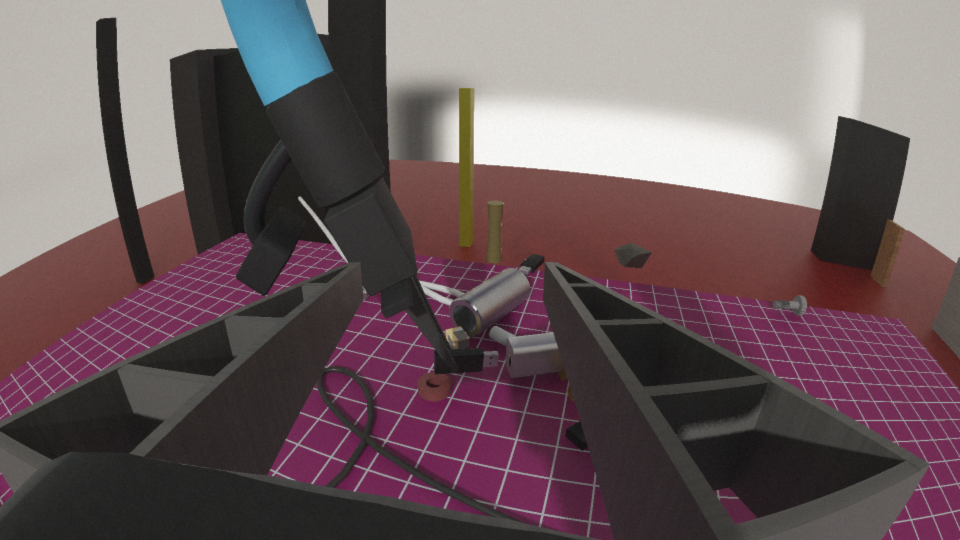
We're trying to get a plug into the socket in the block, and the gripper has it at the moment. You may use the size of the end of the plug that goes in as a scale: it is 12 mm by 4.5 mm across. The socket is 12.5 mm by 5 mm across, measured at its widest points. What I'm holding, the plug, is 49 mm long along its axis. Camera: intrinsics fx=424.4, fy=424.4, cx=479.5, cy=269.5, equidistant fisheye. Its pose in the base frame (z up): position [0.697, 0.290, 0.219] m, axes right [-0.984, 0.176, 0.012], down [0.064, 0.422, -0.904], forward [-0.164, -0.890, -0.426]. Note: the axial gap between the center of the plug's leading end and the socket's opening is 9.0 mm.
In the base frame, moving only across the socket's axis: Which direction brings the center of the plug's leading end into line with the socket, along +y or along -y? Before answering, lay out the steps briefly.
Move down in the image ≈ 4.1 mm, along [-0.01, 0.62, -0.78]
Move farther from the camera ≈ -2.7 mm, along [0.01, -0.78, -0.62]
y: 4.1 × 0.62 + -2.7 × -0.78 = 4.6 mm
=> +y
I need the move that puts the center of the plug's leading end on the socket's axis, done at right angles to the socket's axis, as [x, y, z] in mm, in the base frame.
[-0.1, 4.6, -1.6]
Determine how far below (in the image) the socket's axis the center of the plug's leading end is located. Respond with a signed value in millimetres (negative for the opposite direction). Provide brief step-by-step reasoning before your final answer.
Tip at (497, 358), socket at (509, 362)
Gap along the axis ≈ 9.0 mm
Pushed straight in, it lands at (508, 357)
Its miss has a component of 5.2 px up in the image
Scale that way ≈ 1.28 px/mm
Offset = 5.2 / 1.28 = 4.1 mm
=> -4.1
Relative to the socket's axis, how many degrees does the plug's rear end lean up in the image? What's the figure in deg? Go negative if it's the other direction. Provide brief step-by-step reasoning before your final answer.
Tip at (497, 358)
30 mm back along its center line: (459, 361)
If it were straight, that would be at (458, 362)
The difference has a component of 1.8 px up in the image
At about 1.3 px/mm, that's 1.8 / 1.3 = 1.4 mm
Its rear end leans asin(1.4 / 30) = 3° that way, so its tip points down in the image
=> 3
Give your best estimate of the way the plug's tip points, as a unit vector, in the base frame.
[-1.00, -0.03, -0.07]
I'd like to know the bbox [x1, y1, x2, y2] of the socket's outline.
[508, 354, 511, 370]
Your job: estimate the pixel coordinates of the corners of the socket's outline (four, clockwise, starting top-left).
(509, 354), (511, 357), (510, 370), (508, 366)
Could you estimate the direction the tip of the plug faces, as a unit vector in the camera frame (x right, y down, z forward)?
[0.98, -0.02, 0.22]
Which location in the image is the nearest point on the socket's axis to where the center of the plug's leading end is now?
(498, 363)
